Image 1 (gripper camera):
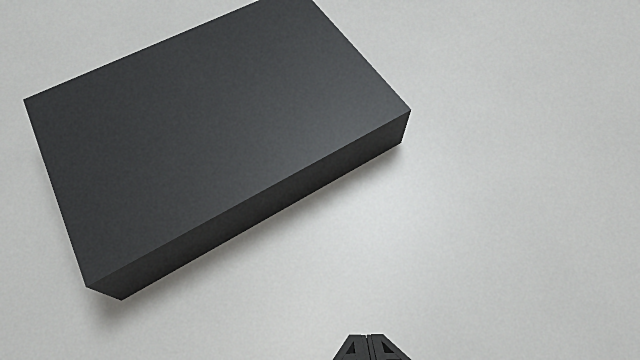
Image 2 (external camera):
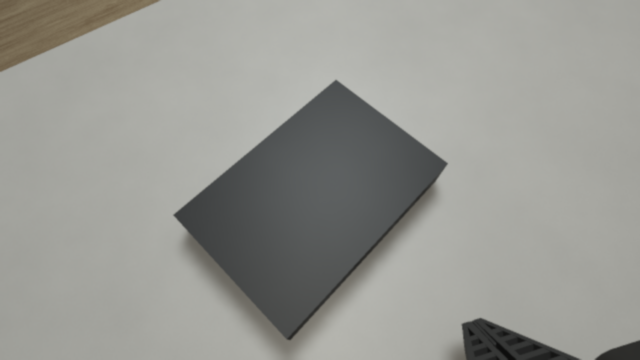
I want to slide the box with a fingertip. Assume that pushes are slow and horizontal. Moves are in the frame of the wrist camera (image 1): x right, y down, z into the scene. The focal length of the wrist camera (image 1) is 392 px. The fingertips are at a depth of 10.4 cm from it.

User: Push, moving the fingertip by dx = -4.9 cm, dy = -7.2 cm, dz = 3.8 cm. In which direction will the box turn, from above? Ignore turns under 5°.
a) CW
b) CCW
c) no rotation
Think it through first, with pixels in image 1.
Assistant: The push goes from [366, 356] to [216, 110].
In image 1, it goes mostly up.
The center of mass is at [220, 122]. Projected to the push's height, it's at [217, 115].
The push's line passes through the center of mass.
Pushing up, through the center of mass, slides it with almost no turn.
Answer: c

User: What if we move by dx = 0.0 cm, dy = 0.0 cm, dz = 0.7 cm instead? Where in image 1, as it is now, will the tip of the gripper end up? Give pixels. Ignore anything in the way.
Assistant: [362, 346]
